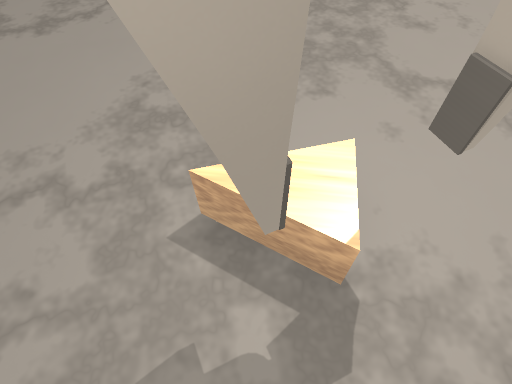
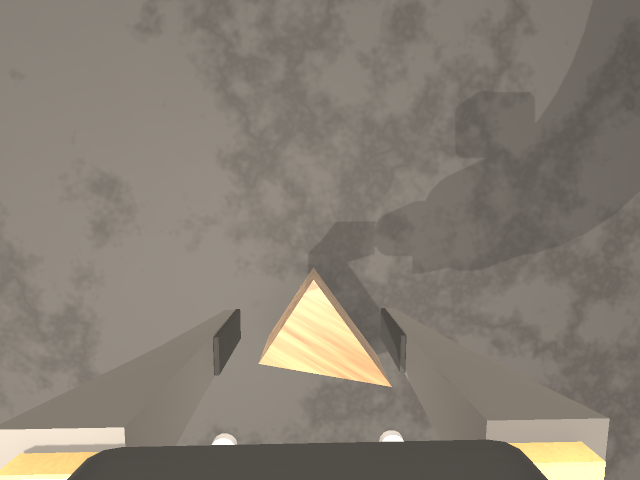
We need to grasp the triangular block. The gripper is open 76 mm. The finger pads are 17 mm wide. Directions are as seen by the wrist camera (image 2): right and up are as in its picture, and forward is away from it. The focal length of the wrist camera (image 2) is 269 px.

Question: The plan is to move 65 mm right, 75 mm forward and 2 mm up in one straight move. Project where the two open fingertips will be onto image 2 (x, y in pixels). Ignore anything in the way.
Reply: [347, 292] and [439, 292]

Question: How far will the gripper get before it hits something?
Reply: About 50 mm

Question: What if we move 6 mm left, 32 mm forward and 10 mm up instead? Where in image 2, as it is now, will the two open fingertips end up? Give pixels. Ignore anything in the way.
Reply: [246, 293] and [360, 293]

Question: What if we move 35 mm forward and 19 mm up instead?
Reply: [255, 279] and [368, 278]

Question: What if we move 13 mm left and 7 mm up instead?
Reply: [217, 310] and [356, 309]
